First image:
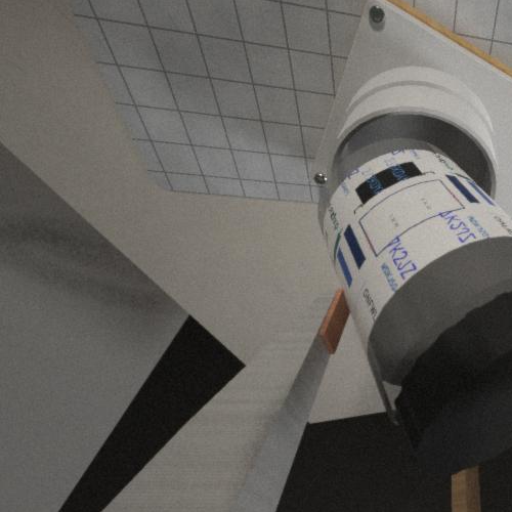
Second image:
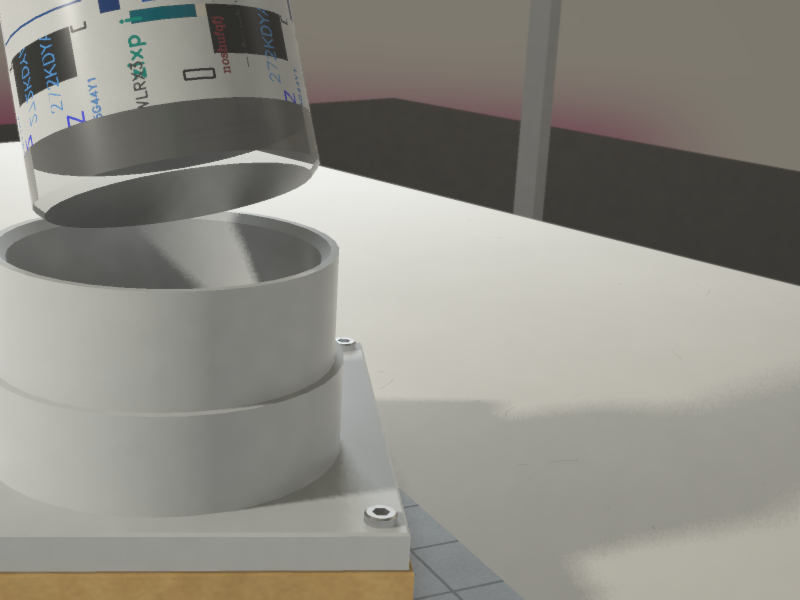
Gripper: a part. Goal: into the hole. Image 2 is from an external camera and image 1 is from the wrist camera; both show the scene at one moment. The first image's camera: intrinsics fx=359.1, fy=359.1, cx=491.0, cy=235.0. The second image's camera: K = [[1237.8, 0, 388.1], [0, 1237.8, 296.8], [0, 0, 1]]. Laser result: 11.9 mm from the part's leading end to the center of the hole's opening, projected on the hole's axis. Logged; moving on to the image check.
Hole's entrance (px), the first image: (416, 190)
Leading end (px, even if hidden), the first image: (395, 204)
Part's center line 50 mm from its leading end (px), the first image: (446, 283)
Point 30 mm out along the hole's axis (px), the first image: (412, 232)
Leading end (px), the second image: (180, 197)
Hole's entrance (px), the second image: (166, 243)
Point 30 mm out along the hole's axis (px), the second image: (167, 105)
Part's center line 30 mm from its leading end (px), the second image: (155, 59)
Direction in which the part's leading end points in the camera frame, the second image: [0.19, 0.98, -0.08]
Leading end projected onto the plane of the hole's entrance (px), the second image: (180, 252)
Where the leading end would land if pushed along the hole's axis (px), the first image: (397, 189)

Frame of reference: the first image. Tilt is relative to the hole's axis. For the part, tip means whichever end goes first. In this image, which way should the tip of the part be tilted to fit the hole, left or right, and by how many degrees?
Right, 24 degrees

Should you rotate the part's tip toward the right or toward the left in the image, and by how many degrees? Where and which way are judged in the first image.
Toward the right, 24°

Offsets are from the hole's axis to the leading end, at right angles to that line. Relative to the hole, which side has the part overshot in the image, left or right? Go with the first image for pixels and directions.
Left

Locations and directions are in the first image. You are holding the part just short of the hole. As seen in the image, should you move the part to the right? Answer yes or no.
Yes
